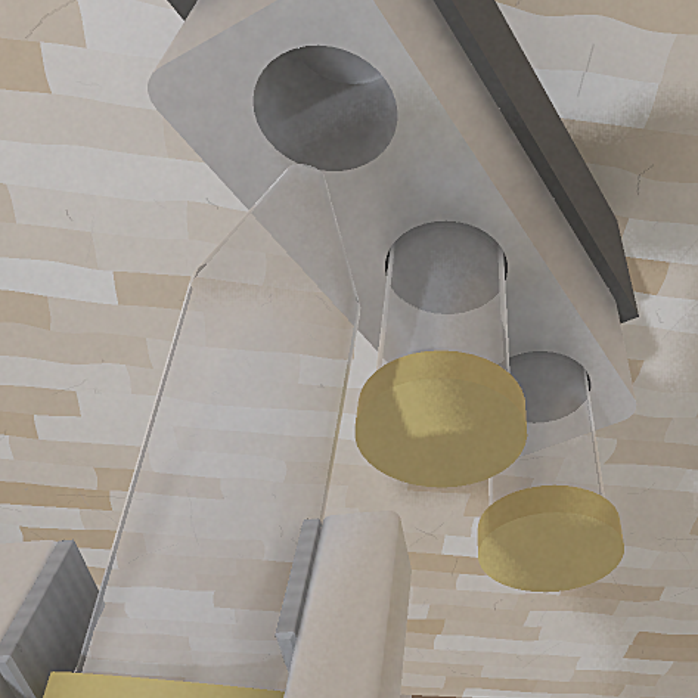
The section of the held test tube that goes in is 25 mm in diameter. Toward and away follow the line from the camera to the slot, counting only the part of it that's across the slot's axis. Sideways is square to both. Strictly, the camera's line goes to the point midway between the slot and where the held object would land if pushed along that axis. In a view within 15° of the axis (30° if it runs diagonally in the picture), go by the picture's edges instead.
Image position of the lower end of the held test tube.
(305, 175)
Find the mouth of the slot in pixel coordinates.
(326, 111)
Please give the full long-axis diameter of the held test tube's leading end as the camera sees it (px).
39
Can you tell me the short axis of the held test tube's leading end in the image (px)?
21
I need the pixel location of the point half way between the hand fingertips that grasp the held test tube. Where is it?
(202, 561)
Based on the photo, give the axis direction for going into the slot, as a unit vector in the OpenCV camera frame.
[-0.03, -0.64, 0.77]
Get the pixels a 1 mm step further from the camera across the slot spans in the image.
4.7
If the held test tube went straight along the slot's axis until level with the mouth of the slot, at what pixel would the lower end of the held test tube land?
(324, 106)
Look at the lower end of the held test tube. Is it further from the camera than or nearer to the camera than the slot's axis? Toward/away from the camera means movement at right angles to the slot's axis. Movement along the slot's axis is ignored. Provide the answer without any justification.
Nearer
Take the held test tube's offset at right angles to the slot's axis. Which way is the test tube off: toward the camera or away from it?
Toward the camera, 1 mm.
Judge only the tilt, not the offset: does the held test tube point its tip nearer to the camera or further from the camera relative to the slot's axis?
Nearer
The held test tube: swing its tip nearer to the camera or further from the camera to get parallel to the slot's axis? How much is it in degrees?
22° further
